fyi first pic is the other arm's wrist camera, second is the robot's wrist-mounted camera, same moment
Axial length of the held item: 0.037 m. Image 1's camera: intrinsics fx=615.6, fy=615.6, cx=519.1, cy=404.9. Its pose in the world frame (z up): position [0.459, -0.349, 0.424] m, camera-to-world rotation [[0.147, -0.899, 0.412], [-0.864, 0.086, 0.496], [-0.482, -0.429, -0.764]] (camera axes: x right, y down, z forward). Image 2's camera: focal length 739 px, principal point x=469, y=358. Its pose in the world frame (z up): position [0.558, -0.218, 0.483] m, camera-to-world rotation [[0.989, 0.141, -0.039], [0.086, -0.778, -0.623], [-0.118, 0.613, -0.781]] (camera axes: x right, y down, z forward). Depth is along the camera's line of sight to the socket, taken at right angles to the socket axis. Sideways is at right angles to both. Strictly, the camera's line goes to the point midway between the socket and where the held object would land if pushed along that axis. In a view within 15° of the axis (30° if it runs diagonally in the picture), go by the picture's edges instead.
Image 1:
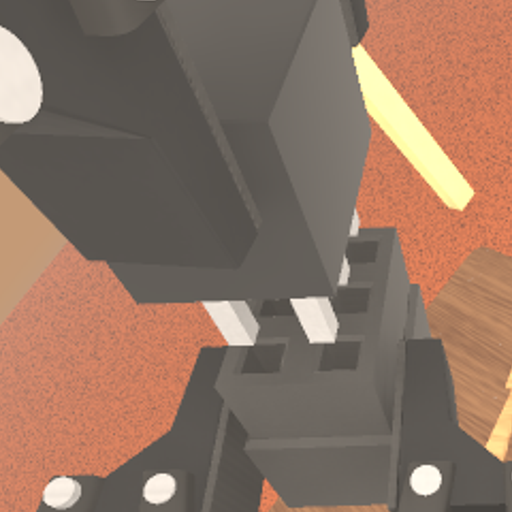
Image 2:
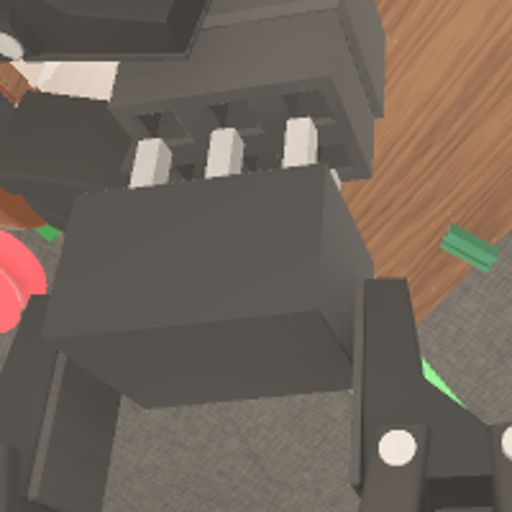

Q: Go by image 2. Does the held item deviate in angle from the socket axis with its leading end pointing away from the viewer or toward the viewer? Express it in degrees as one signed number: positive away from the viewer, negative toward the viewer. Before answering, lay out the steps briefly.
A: Leading end at x=244, y=162
30 mm back along its center line: x=224, y=324
If it were straight, that would be at x=224, y=324
The difference has a component of 0.0 px away from the viewer
At about 3.22 px/mm, that's 0.0 / 3.22 = 0.0 mm
Its back end leans asin(0.0 / 30) = 0° that way
Answer: 0
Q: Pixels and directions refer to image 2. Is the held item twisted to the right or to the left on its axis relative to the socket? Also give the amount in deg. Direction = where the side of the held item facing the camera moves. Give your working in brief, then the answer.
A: Across its leading end, its midline runs from x=164, y=173 to x=326, y=151
Matched to the socket, that would run from x=164, y=173 to x=326, y=151
So it's rolled about 0°
Answer: 0 degrees
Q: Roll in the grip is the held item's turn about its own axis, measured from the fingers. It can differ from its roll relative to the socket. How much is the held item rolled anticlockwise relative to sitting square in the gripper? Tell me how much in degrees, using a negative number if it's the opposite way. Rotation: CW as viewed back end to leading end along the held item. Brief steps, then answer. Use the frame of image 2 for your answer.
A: Across its leading end, its midline runs from x=164, y=173 to x=326, y=151
Square in the fingers, that would run from x=160, y=166 to x=329, y=158
So it's rolled about 7° anticlockwise
Answer: 7
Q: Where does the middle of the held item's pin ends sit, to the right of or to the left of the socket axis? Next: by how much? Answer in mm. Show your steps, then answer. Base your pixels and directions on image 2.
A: Leading end at x=244, y=162, socket at x=249, y=145
Gap along the axis ≈ 4.5 mm
Pushed straight in, it lands at x=247, y=141
Its miss has a component of 2.7 px to the left
Scale that way ≈ 6.37 px/mm
Offset = 2.7 / 6.37 = 0.4 mm
Answer: left, 0.4 mm
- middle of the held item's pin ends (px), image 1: x=299, y=279
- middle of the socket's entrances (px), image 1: x=314, y=298
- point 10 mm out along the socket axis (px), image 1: x=294, y=251
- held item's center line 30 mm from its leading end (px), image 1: x=218, y=93
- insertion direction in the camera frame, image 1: [0.04, 0.58, 0.81]
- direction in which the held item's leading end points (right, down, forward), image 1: [0.04, 0.58, 0.81]
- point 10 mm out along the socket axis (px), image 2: x=243, y=193
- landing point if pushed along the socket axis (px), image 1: x=308, y=299
